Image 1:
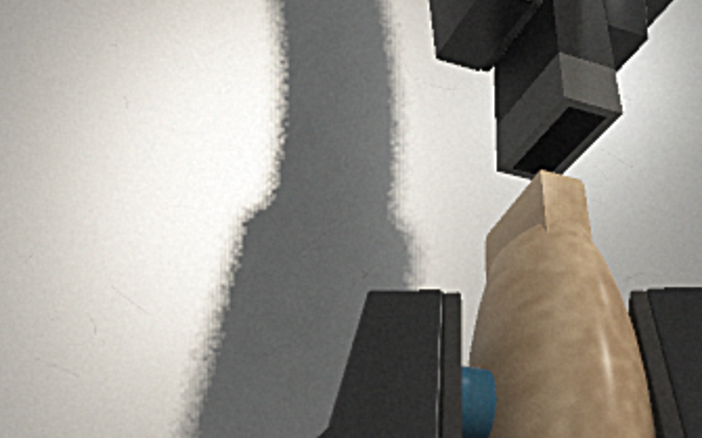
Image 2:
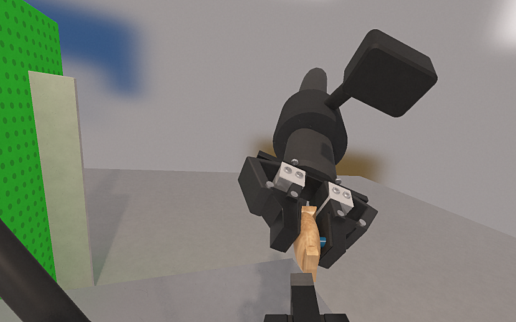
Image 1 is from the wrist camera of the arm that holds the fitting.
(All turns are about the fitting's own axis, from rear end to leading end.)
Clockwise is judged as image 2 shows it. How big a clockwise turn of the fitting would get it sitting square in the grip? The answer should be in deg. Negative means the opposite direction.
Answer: 22.4
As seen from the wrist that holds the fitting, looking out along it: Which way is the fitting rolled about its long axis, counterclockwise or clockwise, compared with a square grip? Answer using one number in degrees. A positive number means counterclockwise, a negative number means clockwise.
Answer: -22.4
